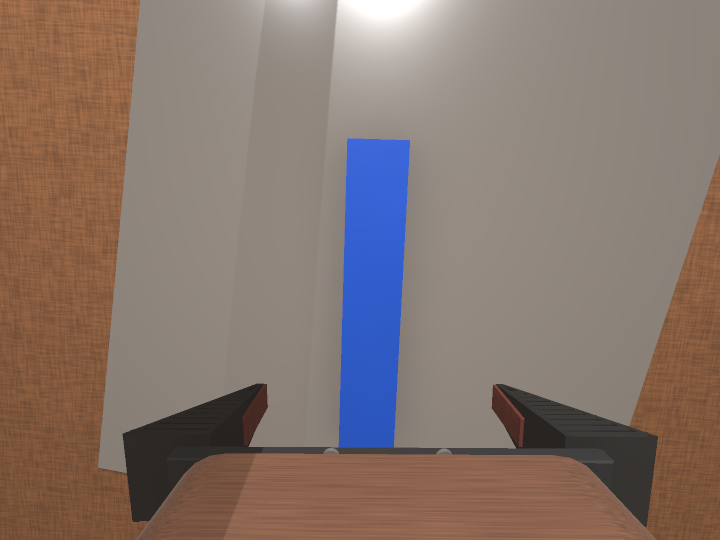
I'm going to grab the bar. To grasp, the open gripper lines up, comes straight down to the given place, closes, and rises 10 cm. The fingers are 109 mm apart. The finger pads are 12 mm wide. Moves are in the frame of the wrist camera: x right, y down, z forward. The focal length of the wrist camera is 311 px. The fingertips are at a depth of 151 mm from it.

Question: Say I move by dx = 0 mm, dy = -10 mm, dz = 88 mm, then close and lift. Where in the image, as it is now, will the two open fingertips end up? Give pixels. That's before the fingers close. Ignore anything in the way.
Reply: [301, 336] and [443, 336]

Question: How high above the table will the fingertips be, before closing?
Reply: 4 mm

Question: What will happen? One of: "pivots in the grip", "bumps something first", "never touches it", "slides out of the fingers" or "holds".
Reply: holds
